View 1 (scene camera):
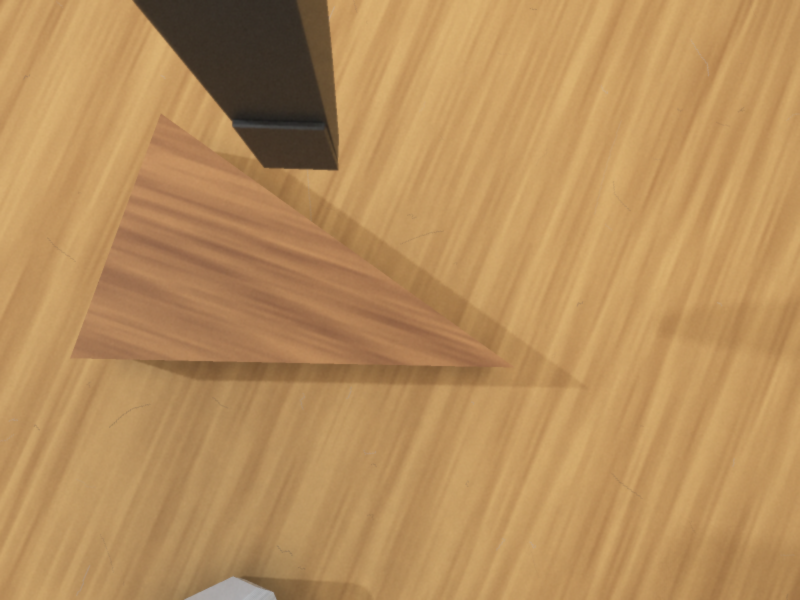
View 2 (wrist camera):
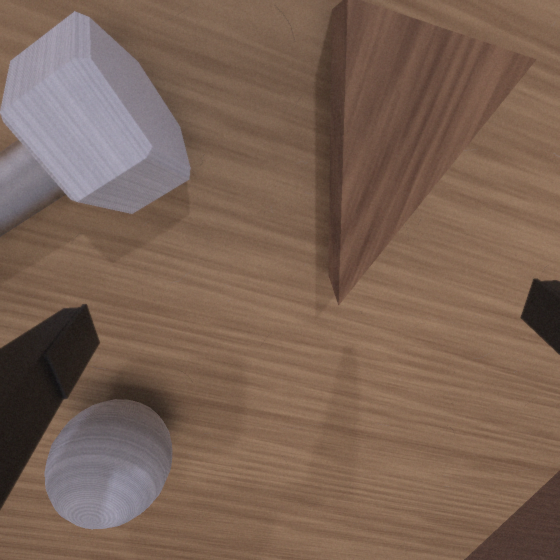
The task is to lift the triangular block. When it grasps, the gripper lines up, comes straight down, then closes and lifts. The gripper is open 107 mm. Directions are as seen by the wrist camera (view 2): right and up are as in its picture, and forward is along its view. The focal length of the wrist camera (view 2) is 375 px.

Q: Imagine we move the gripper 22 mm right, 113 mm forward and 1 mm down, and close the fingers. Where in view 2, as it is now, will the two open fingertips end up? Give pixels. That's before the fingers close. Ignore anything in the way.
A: (236, 301) and (430, 290)

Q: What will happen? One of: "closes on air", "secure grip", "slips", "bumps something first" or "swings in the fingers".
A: closes on air

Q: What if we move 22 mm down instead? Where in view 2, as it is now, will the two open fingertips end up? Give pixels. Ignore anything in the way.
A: (94, 414) and (526, 386)

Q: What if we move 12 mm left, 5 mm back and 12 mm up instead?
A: (29, 272) and (486, 247)

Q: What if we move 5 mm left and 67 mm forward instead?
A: (160, 305) and (410, 290)

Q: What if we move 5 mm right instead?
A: (116, 323) and (547, 298)

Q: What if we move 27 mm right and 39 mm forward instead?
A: (227, 311) and (530, 293)

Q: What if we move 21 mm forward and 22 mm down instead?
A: (128, 389) and (481, 367)
